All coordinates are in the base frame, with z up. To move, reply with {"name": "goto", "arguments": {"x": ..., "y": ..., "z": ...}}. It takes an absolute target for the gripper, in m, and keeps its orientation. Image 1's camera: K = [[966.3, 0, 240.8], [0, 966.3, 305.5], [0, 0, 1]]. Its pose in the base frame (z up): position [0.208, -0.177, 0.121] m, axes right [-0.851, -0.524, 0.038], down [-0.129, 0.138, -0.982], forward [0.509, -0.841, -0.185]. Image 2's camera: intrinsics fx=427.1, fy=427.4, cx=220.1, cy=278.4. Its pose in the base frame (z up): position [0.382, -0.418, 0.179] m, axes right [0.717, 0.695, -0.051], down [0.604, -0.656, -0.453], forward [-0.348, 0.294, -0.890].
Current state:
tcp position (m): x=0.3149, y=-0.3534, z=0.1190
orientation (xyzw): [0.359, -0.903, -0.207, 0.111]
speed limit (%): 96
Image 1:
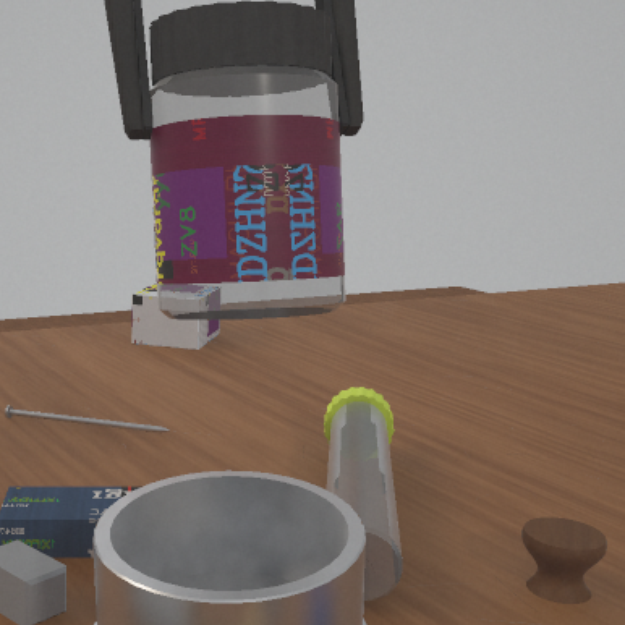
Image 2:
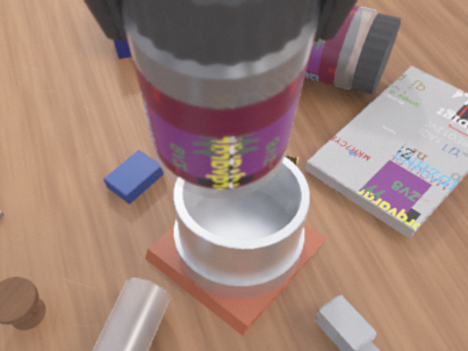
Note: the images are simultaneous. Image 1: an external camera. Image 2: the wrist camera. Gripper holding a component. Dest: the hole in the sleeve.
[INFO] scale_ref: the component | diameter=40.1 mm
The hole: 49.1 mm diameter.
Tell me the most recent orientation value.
[0.359, -0.903, -0.207, 0.111]

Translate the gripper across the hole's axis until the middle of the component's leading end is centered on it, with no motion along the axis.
{"name": "goto", "arguments": {"x": 0.3091, "y": -0.3349, "z": 0.1174}}
